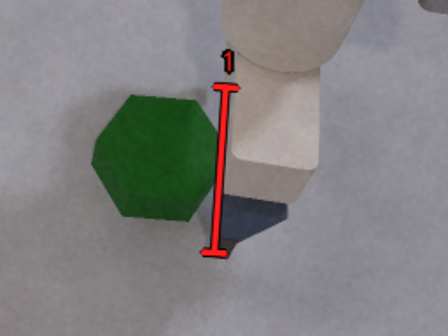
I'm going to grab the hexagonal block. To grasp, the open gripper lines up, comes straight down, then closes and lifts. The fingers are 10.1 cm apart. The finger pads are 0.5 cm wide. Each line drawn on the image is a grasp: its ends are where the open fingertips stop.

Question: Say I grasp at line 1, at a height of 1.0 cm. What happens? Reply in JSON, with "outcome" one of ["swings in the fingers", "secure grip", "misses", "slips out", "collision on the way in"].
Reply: {"outcome": "slips out"}
